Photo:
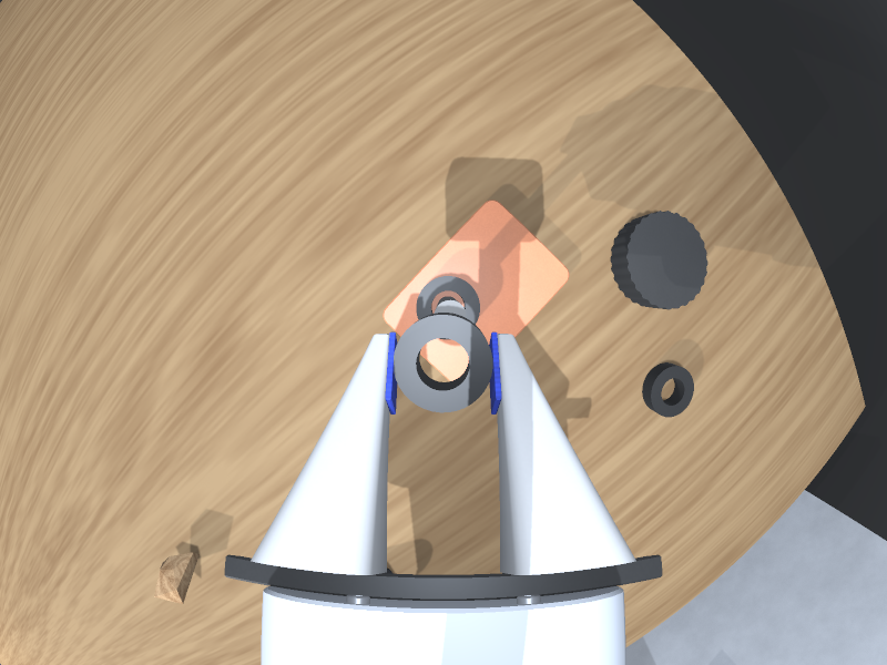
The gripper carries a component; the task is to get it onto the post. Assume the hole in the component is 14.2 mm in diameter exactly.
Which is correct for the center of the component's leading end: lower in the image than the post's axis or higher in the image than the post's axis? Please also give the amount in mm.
12 mm lower
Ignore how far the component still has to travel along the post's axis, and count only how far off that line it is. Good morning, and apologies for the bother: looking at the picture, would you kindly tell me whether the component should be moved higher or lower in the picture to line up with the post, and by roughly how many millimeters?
Higher, by 12 mm
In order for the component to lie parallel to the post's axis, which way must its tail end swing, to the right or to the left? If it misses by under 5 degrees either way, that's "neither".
neither
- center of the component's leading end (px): (444, 358)
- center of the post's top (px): (450, 316)
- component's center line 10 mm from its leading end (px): (442, 364)
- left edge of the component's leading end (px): (398, 357)
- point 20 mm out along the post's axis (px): (451, 321)
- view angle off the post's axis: 4 degrees
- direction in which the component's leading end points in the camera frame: [0.04, -0.11, 0.99]
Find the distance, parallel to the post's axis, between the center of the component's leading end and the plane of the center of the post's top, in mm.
Unclear when looking along the axis: probably 0 to 12 mm. A look from the side would settle it.
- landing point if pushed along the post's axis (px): (444, 357)
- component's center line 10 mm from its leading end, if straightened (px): (444, 364)
